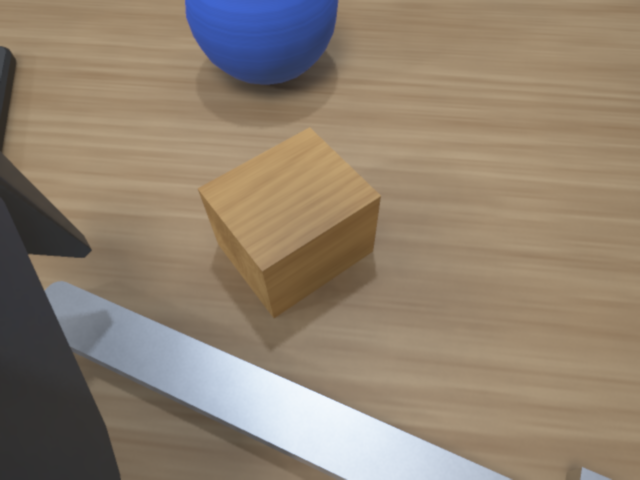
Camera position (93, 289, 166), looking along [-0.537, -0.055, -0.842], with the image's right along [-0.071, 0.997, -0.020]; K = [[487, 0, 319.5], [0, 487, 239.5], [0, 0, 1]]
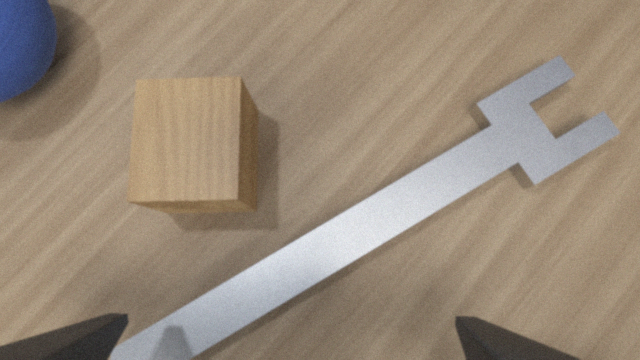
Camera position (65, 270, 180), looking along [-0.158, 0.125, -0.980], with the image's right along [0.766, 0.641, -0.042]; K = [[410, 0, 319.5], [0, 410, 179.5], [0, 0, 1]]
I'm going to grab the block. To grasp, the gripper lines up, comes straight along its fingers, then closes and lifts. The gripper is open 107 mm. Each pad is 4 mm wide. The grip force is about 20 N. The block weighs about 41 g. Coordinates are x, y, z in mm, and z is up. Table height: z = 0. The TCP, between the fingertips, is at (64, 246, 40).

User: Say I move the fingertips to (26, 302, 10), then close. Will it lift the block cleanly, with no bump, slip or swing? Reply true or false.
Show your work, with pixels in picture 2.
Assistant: Open fingertips: (192, 147) and (440, 144)
Their height above the table: 10 mm
Way in: a finger hits the block at (165, 163).
Answer: false

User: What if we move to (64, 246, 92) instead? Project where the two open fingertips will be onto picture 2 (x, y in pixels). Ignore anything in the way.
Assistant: (6, 350) and (527, 357)

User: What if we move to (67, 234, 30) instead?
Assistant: (124, 346) and (431, 350)
